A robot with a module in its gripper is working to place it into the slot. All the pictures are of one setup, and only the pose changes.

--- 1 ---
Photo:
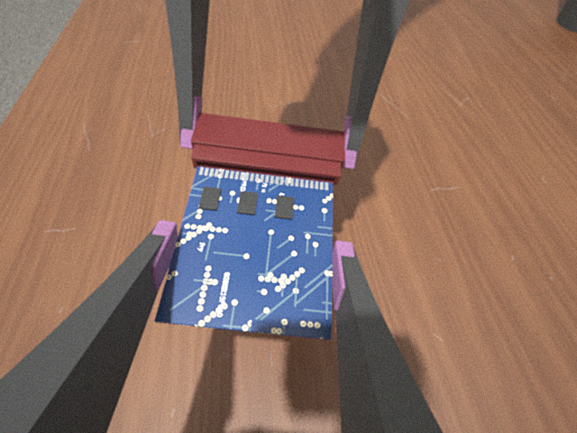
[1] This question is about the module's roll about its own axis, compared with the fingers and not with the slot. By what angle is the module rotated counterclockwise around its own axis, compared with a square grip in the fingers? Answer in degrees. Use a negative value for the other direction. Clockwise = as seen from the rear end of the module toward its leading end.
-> 0
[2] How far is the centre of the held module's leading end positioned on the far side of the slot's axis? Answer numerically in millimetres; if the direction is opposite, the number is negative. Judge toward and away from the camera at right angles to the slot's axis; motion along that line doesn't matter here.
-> 0
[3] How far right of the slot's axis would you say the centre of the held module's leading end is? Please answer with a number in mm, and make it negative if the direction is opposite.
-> 0
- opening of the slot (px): (266, 172)

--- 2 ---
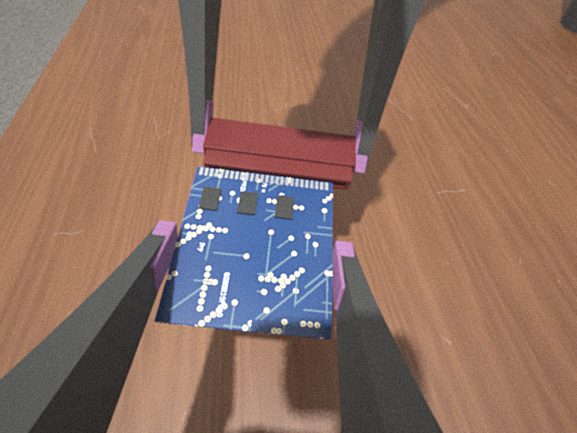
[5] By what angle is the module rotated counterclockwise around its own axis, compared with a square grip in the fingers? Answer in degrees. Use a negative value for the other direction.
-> 0
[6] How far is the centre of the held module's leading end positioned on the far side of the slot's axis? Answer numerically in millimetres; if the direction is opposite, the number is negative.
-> -1
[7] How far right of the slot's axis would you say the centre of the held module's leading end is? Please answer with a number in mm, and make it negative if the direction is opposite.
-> -5
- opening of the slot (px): (277, 177)

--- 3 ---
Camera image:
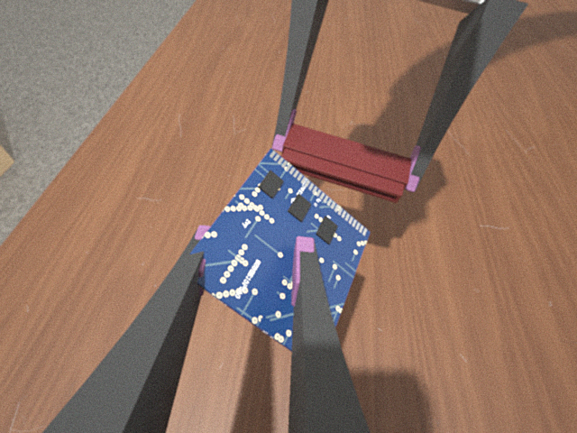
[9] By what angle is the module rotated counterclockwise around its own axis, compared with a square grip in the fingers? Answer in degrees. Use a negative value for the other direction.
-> -26
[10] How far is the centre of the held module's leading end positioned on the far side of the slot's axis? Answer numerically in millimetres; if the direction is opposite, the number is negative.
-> -16
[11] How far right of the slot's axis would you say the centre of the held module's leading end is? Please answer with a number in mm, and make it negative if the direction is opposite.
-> -6
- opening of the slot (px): (339, 181)
